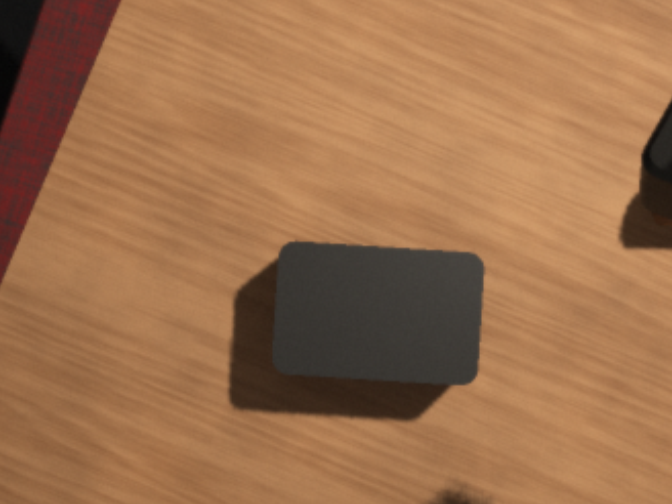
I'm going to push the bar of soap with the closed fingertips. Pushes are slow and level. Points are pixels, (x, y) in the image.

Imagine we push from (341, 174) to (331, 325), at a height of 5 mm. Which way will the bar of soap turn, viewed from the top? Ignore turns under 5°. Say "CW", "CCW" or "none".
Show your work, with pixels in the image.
In the image, it goes mostly down.
The center of mass is at (375, 313).
The push's line passes left of the center of mass.
Pushing down, left of the center of mass, turns it counterclockwise.
Answer: CCW
